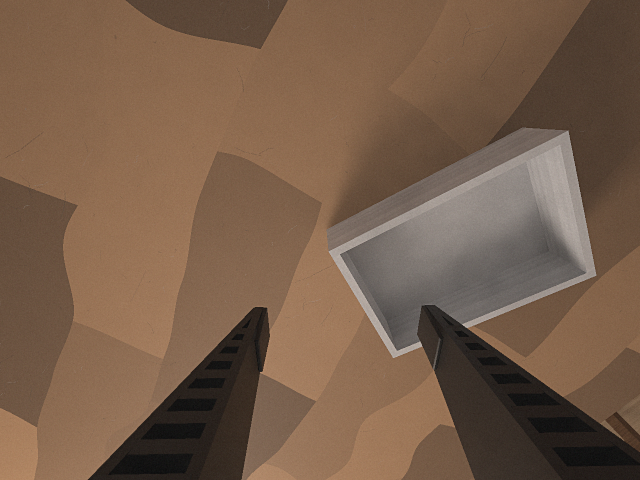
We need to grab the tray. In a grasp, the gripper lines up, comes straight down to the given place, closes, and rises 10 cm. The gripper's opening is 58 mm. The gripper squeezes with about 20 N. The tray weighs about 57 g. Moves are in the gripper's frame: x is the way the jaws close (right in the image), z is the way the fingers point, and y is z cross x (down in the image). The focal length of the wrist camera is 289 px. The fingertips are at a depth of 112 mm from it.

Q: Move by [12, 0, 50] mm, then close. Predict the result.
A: It's held firmly, and lifts cleanly.

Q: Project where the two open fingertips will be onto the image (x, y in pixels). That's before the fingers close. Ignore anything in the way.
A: [303, 261] and [409, 260]

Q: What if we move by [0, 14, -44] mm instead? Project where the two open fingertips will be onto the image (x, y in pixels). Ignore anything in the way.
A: [248, 472] and [464, 468]

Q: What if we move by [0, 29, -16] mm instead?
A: [268, 412] and [422, 409]

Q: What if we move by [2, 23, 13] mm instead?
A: [280, 343] and [406, 341]

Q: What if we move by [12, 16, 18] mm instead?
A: [302, 324] and [426, 322]

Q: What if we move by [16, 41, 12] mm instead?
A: [312, 373] and [433, 371]
